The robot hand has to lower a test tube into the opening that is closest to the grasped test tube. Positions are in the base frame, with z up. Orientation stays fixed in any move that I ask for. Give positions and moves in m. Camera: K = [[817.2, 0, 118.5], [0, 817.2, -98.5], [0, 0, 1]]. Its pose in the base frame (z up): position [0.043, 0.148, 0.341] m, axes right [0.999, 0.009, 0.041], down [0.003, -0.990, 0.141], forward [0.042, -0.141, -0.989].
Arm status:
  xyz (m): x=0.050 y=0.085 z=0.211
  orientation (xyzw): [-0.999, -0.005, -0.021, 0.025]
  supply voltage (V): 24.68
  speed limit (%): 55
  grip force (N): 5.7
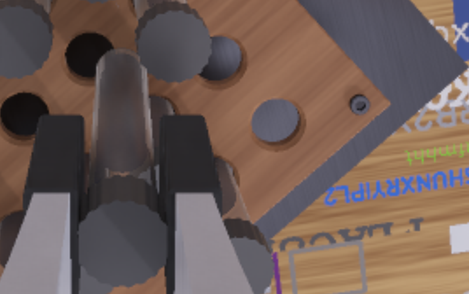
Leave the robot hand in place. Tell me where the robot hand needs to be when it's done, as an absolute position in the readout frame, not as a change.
x=0.050 y=0.085 z=0.211

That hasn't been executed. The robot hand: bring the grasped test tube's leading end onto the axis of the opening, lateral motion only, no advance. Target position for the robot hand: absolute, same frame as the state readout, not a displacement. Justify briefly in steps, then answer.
Now at x=0.050 y=0.085 z=0.211
Move by x=-0.007 y=0.000 z=0.000
x: 0.050 - 0.007 = 0.043
y: 0.085 + 0.000 = 0.085
z: 0.211 + 0.000 = 0.211
=> x=0.043 y=0.085 z=0.211
